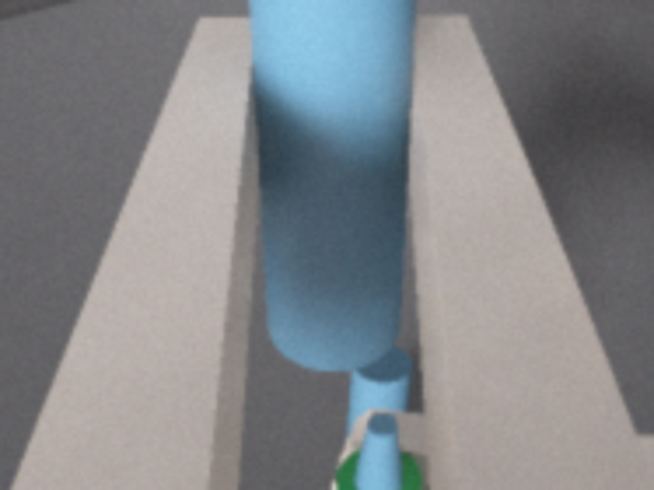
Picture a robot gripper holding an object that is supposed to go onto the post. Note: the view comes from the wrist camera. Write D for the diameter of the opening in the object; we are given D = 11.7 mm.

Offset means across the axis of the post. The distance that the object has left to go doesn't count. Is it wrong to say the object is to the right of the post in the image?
Yes
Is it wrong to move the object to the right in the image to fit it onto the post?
No
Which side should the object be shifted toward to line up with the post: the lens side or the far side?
the lens side
